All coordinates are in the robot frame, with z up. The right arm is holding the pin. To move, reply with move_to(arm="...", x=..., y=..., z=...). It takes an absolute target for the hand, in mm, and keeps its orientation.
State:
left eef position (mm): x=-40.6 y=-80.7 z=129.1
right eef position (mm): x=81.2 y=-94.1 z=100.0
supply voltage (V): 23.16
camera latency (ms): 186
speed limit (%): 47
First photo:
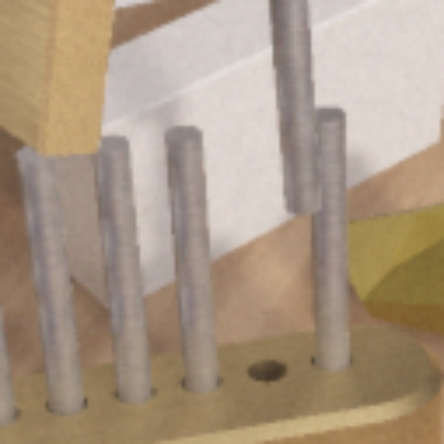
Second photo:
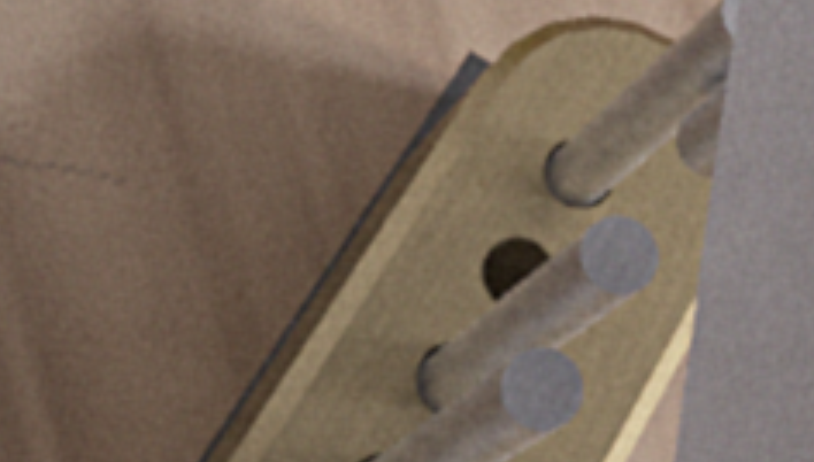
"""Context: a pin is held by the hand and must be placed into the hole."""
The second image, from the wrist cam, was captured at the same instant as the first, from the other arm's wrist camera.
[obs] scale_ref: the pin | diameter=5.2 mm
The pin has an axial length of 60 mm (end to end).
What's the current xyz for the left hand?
x=-40.6 y=-80.7 z=129.1

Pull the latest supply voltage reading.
23.16 V

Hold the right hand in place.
move_to(arm="right", x=81.2, y=-94.1, z=100.0)
